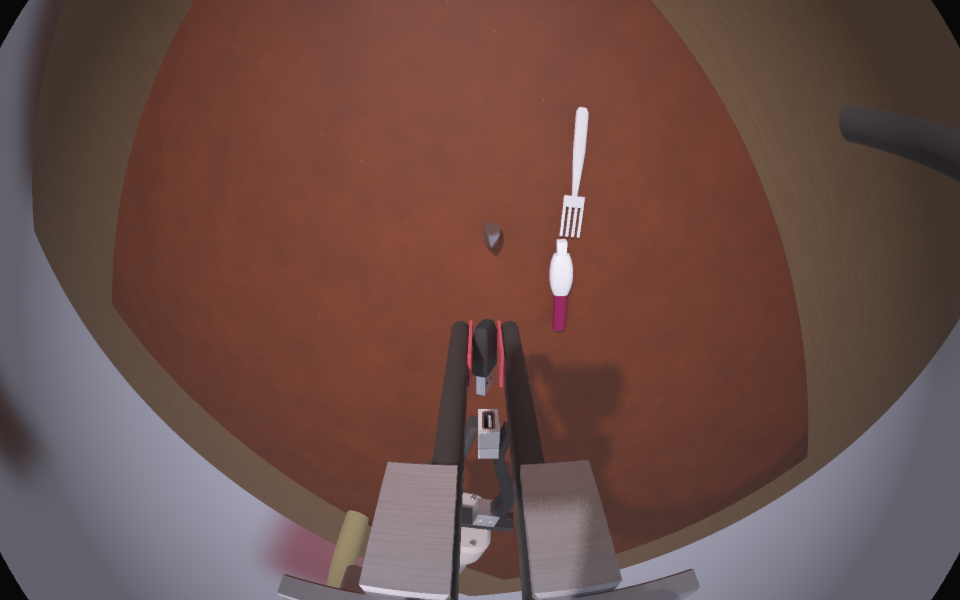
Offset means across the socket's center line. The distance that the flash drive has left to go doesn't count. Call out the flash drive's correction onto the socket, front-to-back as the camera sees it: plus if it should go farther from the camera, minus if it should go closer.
+2.1 mm

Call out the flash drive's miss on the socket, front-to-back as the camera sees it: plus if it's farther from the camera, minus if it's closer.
-2.1 mm

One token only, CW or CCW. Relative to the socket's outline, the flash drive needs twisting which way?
CCW

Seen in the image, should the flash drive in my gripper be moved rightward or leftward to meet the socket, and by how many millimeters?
Rightward, 2.2 mm

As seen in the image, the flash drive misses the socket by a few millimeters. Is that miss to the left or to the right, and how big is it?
To the left, 2.2 mm

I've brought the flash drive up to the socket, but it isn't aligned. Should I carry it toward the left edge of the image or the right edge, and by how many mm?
The right edge, 2.2 mm

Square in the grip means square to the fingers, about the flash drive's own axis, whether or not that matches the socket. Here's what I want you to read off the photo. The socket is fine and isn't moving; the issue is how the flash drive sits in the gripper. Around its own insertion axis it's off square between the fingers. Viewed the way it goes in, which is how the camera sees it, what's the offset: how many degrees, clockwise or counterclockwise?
22 degrees clockwise

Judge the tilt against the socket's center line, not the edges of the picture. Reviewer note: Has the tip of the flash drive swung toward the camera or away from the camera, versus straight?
The tip has swung 4° toward the camera.

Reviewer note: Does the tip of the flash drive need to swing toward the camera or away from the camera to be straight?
The tip needs to swing 4° away from the camera.

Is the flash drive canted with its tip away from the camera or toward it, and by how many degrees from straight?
Tip toward the camera, 4°
